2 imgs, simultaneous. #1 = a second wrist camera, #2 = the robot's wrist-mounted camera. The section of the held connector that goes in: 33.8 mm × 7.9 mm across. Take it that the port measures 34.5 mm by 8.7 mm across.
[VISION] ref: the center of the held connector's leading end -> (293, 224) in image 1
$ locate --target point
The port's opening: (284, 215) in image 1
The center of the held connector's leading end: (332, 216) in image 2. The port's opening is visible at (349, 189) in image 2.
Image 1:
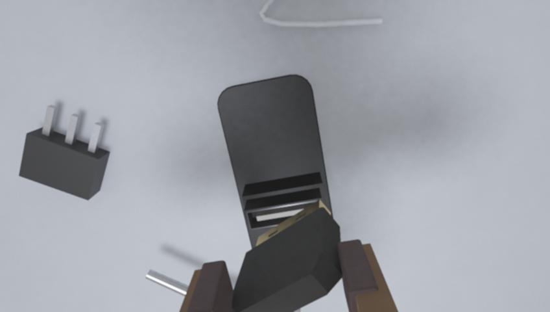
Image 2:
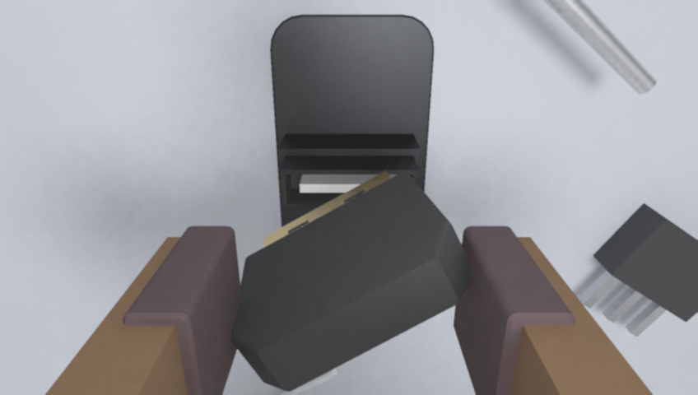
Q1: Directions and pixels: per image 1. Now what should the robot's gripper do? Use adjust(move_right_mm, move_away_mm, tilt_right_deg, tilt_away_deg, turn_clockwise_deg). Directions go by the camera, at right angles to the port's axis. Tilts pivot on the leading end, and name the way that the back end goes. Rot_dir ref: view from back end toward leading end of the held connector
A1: adjust(-3.9, 2.3, 6, -5, 28)

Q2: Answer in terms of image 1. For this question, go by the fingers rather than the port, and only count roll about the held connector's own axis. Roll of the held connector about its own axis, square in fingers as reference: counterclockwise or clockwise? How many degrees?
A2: counterclockwise, 27.9°
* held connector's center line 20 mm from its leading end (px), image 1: (289, 253)
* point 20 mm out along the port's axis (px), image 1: (284, 237)
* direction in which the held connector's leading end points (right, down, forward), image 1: [0.13, -0.39, 0.91]
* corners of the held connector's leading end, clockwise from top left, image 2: (264, 236), (385, 170), (399, 196), (280, 261)
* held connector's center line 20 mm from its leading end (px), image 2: (341, 253)
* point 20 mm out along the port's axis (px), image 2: (349, 222)
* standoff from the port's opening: 13.7 mm
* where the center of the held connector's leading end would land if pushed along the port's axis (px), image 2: (333, 194)
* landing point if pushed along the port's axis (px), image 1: (292, 210)
